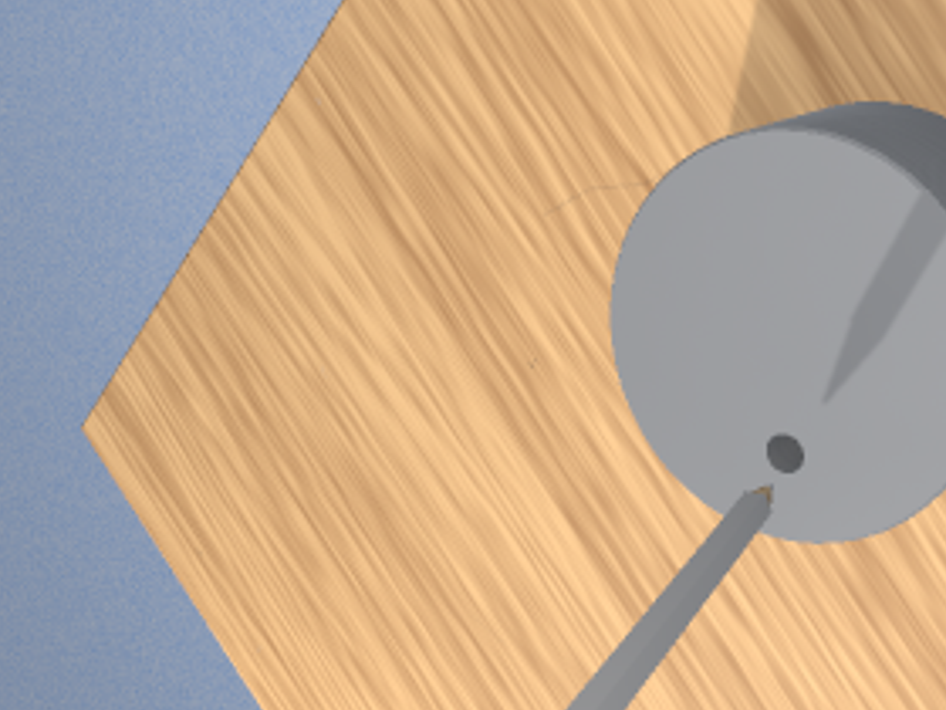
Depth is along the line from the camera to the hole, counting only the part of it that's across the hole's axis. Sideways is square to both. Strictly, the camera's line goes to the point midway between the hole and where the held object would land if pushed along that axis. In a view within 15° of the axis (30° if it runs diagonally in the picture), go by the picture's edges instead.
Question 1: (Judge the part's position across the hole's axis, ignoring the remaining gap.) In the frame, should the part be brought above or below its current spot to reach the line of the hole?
Above
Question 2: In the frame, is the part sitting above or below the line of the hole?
Below
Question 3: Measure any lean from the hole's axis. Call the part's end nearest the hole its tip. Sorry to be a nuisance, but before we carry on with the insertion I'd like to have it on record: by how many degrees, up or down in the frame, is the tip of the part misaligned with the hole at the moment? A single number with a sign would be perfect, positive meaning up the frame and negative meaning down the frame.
+7.2°
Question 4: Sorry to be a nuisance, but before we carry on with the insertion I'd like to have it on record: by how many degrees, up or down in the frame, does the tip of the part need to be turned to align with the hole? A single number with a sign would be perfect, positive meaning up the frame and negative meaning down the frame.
-7.2°
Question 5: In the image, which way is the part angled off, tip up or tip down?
Tip up
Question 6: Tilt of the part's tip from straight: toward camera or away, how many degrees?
Away, 9.6°
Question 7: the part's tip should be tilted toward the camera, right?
yes
